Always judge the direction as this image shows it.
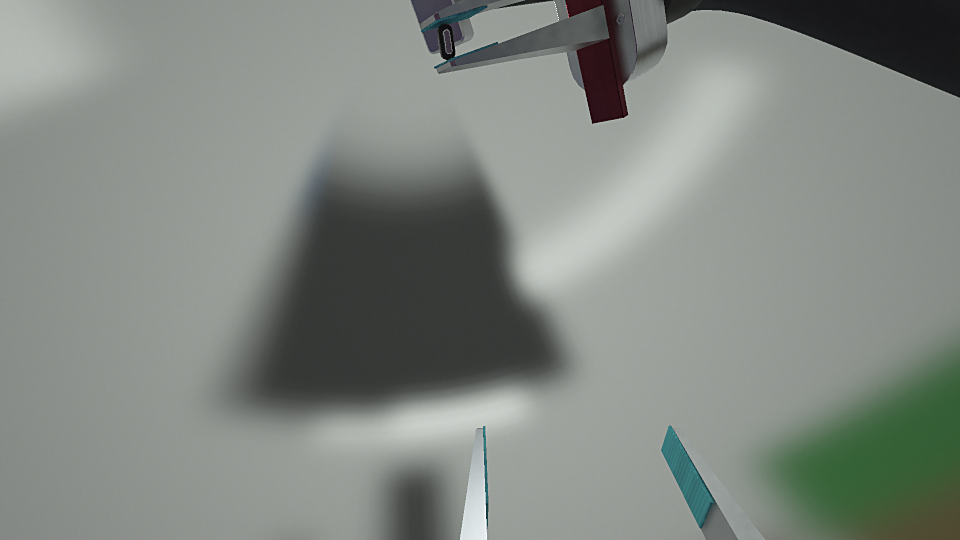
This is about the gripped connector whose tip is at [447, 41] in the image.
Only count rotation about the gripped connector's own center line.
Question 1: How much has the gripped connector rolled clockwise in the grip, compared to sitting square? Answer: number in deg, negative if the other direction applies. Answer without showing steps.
12
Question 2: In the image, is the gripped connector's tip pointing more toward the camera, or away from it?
Toward
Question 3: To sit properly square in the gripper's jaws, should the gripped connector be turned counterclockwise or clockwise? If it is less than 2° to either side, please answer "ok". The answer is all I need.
Counterclockwise
